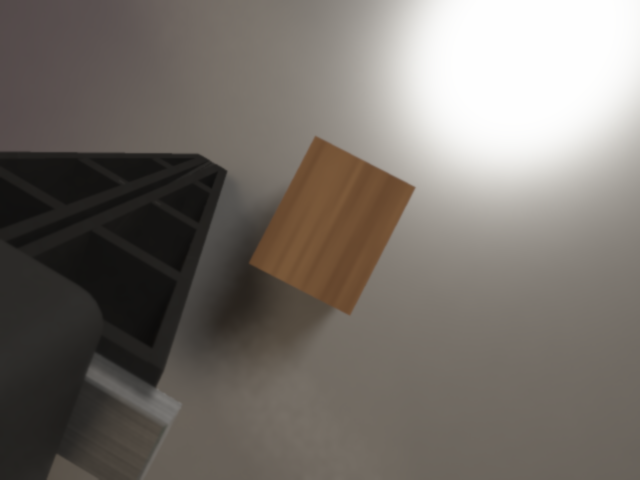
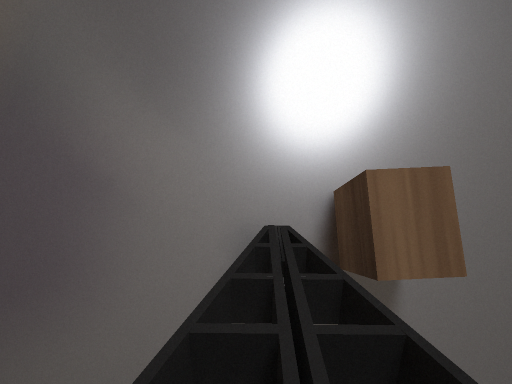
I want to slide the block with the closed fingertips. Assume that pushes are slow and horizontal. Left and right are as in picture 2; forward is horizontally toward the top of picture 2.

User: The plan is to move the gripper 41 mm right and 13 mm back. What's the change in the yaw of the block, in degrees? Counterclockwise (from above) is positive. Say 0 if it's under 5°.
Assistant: 40

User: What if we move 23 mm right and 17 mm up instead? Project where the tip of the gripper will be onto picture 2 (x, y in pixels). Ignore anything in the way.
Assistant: (331, 231)
